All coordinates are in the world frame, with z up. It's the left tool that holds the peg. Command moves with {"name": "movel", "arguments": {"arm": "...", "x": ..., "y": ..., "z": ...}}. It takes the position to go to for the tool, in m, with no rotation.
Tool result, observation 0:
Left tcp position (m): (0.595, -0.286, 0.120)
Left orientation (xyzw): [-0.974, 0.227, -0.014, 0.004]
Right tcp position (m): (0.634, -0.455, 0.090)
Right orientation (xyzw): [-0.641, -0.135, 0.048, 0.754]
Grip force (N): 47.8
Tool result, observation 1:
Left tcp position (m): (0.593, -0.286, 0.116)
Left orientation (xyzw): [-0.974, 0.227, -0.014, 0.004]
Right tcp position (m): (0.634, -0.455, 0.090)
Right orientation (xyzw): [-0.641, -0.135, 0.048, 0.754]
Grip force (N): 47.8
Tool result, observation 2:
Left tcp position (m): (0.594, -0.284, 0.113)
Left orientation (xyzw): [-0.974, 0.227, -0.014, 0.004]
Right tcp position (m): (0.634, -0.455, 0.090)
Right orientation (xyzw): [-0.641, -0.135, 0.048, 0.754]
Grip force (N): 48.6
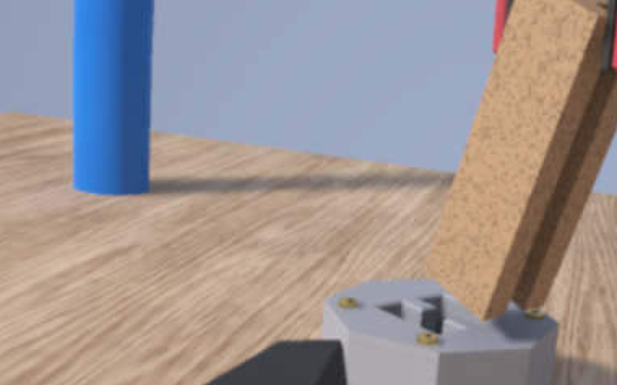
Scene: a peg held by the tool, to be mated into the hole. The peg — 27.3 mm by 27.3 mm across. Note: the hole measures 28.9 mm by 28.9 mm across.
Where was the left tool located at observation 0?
(0.595, -0.286, 0.120)
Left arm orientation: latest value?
[-0.974, 0.227, -0.014, 0.004]
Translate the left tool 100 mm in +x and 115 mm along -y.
{"name": "movel", "arguments": {"arm": "left", "x": 0.694, "y": -0.399, "z": 0.113}}
